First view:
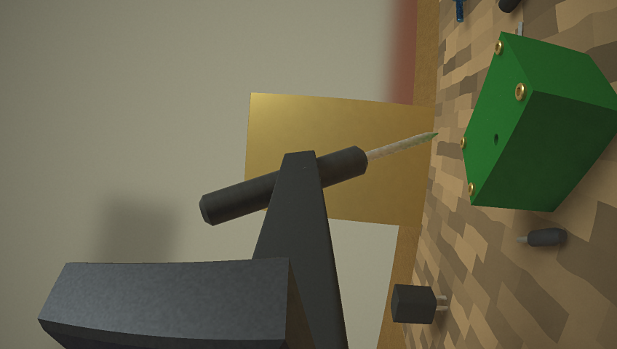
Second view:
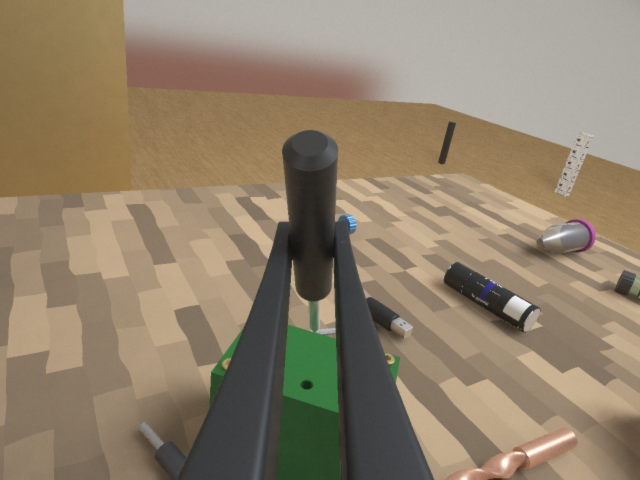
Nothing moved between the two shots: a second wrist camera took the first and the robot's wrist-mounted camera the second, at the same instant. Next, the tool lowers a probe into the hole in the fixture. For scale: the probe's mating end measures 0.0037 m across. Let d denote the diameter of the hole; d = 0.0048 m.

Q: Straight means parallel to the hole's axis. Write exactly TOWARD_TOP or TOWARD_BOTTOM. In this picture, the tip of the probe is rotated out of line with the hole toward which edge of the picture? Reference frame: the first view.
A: TOWARD_TOP

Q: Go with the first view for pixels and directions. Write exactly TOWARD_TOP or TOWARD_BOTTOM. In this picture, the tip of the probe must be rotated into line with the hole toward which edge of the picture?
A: TOWARD_BOTTOM

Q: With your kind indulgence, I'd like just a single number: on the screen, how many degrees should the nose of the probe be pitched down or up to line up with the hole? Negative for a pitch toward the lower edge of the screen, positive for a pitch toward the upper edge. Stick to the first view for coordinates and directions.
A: -20.1°

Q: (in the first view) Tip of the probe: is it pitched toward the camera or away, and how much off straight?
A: Away, 24.2°

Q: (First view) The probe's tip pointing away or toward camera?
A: away
